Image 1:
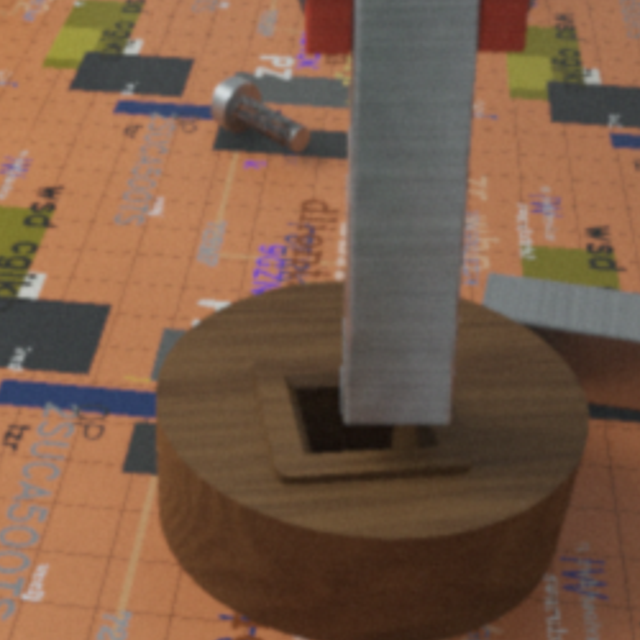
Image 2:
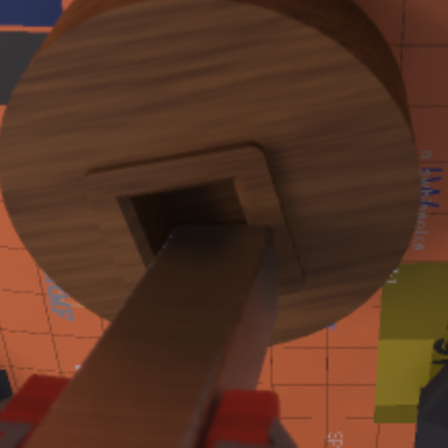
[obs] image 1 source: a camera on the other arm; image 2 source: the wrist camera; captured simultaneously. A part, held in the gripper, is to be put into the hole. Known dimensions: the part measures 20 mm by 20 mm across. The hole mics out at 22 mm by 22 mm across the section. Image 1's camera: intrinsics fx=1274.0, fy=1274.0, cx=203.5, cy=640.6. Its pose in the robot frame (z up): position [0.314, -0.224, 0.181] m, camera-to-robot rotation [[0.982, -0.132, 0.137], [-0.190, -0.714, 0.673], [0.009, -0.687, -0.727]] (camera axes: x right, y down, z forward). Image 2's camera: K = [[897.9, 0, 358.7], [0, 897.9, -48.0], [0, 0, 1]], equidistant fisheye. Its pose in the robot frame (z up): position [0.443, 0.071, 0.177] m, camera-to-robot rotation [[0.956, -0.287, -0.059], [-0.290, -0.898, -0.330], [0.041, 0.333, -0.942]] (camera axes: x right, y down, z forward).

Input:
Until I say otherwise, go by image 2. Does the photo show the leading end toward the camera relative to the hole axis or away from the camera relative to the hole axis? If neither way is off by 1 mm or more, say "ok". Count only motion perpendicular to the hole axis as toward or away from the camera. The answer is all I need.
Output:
Away
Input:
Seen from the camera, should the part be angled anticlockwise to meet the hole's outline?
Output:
Yes
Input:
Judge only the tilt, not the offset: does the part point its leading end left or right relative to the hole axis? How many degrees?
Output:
Right, 7°
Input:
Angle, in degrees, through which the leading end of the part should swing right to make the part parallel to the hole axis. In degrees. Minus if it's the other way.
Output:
-7
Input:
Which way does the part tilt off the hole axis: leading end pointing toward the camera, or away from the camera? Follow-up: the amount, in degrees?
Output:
Away, 17°
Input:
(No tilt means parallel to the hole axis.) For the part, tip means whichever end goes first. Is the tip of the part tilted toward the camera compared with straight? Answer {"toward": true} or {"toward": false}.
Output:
{"toward": false}
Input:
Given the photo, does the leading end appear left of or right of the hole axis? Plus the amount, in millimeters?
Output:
Right, 7.4 mm
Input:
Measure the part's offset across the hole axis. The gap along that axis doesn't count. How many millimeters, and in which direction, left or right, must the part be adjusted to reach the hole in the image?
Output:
7.4 mm, left
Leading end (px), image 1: (394, 406)
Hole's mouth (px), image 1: (358, 409)
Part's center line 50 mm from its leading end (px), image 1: (408, 125)
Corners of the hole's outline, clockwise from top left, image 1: (294, 380), (401, 374), (426, 440), (312, 447)
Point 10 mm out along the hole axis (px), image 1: (363, 366)
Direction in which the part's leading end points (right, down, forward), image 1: [0.03, 0.88, 0.47]
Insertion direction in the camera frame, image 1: [-0.01, 0.69, 0.73]
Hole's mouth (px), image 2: (195, 237)
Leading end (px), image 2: (226, 271)
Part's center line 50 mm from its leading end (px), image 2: (172, 389)
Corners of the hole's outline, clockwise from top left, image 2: (127, 202), (232, 185), (261, 269), (162, 284)
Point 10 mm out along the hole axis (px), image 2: (189, 268)
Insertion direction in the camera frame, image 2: [-0.04, -0.33, 0.94]
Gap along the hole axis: 4.9 mm
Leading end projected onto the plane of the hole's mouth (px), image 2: (228, 256)
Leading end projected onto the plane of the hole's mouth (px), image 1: (391, 427)
